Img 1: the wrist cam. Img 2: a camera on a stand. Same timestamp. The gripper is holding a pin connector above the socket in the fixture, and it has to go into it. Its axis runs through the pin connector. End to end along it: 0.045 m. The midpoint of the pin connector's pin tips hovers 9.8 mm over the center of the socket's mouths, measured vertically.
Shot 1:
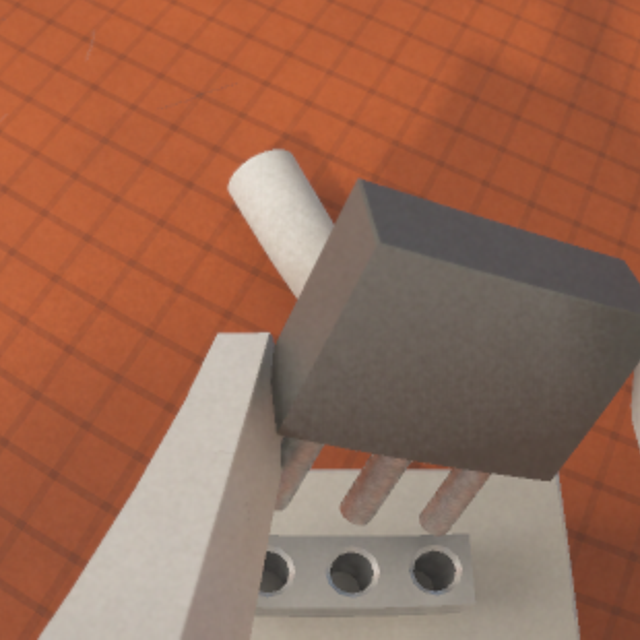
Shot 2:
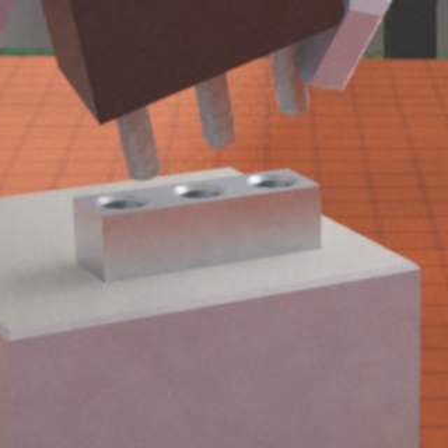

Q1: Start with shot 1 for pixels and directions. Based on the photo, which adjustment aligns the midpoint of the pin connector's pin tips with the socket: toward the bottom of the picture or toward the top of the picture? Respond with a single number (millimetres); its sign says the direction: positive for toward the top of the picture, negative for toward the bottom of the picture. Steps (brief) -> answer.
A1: Tip at [355, 512], socket at [352, 571]
Gap along the axis ≈ 9.8 mm
Pushed straight in, it lands at [347, 527]
Its miss has a component of 43.7 px toward the top of the picture
Scale that way ≈ 6.56 px/mm
Offset = 43.7 / 6.56 = 6.7 mm
So: -6.7
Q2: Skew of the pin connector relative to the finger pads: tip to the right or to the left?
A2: left
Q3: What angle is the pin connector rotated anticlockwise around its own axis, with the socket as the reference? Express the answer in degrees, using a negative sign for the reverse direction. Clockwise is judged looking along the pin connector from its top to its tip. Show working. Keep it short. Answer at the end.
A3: Across its tip, its midline runs from [256, 494] to [447, 525]
Matched to the socket, that would run from [256, 494] to [447, 524]
So it's rolled about 0°
So: 0
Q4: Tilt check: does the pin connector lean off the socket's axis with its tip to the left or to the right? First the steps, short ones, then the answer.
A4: Tip at [355, 512]
30 mm back along its center line: [457, 354]
If it were straight, that would be at [389, 445]
The difference has a component of 76.0 px to the right
At about 8.9 px/mm, that's 76.0 / 8.9 = 8.5 mm
Its top leans asin(8.5 / 30) = 16° that way, so its tip points to the left
So: left
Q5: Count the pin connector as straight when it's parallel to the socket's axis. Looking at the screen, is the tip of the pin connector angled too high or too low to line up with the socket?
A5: Too low
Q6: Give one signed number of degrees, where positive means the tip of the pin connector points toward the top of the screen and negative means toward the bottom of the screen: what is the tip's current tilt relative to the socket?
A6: -26
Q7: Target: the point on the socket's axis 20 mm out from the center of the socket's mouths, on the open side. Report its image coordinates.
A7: [371, 544]
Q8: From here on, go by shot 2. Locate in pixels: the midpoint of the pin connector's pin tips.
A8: [219, 136]
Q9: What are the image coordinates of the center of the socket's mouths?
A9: [199, 191]
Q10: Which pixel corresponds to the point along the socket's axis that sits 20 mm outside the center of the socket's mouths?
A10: [195, 57]
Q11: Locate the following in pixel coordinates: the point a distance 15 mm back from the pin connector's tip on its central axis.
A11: [206, 59]
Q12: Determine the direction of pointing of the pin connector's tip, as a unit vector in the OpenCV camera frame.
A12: [-0.03, 0.62, 0.79]
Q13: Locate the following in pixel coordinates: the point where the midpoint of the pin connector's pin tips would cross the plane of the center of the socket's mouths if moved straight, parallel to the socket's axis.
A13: [221, 201]
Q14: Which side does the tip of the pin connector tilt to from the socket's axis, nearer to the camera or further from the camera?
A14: further
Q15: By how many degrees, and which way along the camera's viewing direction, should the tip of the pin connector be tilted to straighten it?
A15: 31° toward the camera
